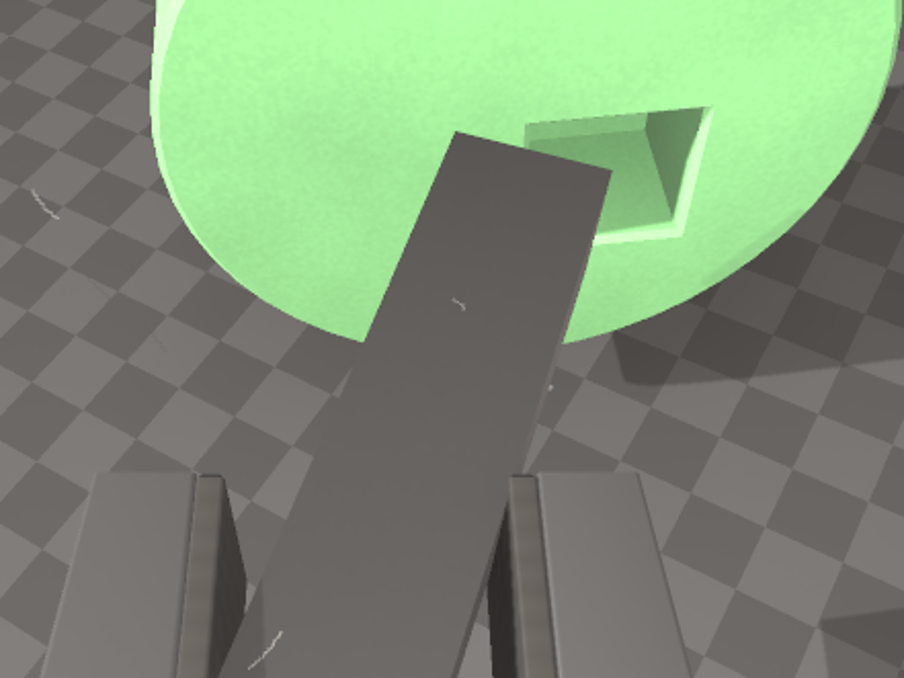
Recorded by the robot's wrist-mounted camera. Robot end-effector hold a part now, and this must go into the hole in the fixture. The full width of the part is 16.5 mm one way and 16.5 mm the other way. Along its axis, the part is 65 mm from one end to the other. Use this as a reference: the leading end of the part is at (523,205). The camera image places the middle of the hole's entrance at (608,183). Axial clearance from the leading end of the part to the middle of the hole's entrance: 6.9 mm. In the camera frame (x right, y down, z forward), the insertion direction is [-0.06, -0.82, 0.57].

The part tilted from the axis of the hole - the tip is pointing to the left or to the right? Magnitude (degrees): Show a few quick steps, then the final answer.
Tip at (523,205)
50 mm back along its center line: (369,622)
If it were straight, that would be at (612,643)
The difference has a component of 231.1 px to the left
At about 11.86 px/mm, that's 231.1 / 11.86 = 19.5 mm
Its tail end leans asin(19.5 / 50) = 23° that way, so its tip points to the right
Answer: right, 23°
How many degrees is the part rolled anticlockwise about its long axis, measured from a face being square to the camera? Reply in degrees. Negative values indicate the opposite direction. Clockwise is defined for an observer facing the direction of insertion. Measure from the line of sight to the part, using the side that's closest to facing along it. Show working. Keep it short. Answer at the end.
Across its tip, its midline runs from (450,186) to (598,224)
Square to the camera, that would run from (451,180) to (595,230)
So it's rolled about 7° anticlockwise
Answer: 7
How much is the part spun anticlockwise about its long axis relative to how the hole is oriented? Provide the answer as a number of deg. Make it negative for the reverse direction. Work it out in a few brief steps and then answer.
Across its tip, its midline runs from (450,186) to (598,224)
Matched to the hole, that would run from (450,190) to (598,221)
So it's rolled about 4° clockwise
Answer: -4
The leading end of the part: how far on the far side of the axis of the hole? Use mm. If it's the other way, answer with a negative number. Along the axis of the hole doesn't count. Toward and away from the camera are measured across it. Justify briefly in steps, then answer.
Tip at (523,205), hole at (608,183)
Gap along the axis ≈ 6.9 mm
Pushed straight in, it lands at (514,161)
Its miss has a component of 46.7 px nearer to the camera
Scale that way ≈ 6.27 px/mm
Offset = 46.7 / 6.27 = 7.4 mm
Answer: -7.4
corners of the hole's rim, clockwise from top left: (532,128), (706,112), (676,232), (523,247)
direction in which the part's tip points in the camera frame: [0.33, -0.80, 0.50]
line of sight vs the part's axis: 48°
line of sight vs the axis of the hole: 46°
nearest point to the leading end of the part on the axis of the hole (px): (620,227)
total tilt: 23°
